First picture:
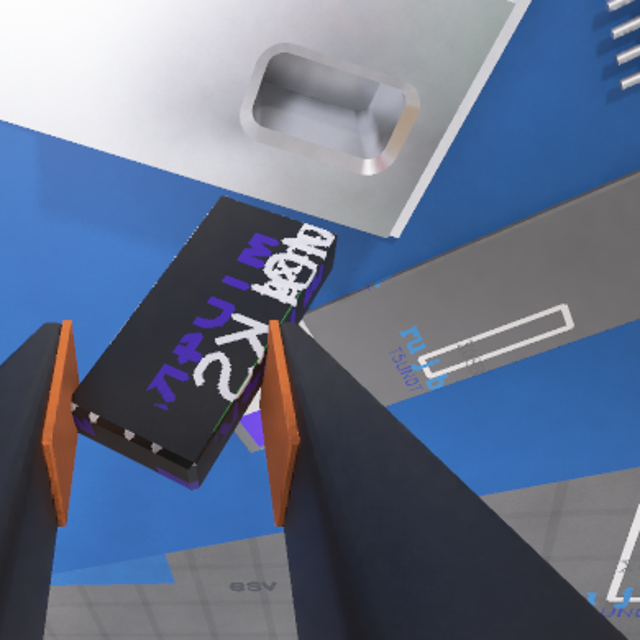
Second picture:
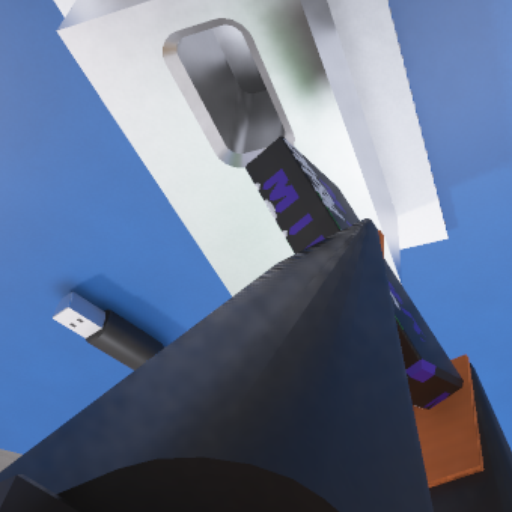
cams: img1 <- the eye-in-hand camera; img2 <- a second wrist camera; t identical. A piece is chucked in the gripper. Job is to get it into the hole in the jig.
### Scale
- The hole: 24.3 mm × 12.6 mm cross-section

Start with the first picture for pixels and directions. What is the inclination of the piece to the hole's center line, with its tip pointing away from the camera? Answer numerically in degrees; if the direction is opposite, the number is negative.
-13

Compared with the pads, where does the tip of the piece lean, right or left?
right

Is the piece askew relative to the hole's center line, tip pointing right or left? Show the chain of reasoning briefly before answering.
Tip at (278, 229)
30 mm back along its center line: (181, 372)
If it were straight, that would be at (278, 348)
The difference has a component of 104.5 px left
At about 7.65 px/mm, that's 104.5 / 7.65 = 13.7 mm
Its rear end leans asin(13.7 / 30) = 27° that way, so its tip points right
=> right

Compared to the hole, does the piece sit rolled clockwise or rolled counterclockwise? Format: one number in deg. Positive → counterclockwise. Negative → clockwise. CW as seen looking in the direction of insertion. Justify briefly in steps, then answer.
Across its tip, its midline runs from (226, 211) to (333, 247)
Matched to the hole, that would run from (228, 200) to (330, 258)
So it's rolled about 15° counterclockwise
=> 15

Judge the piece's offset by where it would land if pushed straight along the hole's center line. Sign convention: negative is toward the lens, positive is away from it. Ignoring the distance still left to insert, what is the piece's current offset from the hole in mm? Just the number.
8.7

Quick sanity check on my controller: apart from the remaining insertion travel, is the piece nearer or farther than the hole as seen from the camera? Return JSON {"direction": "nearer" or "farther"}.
{"direction": "farther"}
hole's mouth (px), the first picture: (328, 112)
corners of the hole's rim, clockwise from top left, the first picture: (272, 51), (414, 97), (378, 168), (246, 126)
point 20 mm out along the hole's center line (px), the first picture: (335, 162)
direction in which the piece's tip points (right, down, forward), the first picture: [0.51, -0.76, 0.41]
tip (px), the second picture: (293, 175)
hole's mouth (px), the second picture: (232, 100)
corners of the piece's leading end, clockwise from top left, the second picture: (246, 163), (278, 135), (334, 186), (306, 209)
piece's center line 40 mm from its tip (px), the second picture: (413, 371)
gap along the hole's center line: 22.1 mm
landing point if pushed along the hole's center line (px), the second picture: (300, 104)
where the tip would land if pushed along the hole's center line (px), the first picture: (279, 168)

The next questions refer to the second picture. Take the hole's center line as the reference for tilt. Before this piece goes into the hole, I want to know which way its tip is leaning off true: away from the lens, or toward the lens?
Toward the lens

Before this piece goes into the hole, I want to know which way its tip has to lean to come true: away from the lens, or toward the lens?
Away from the lens
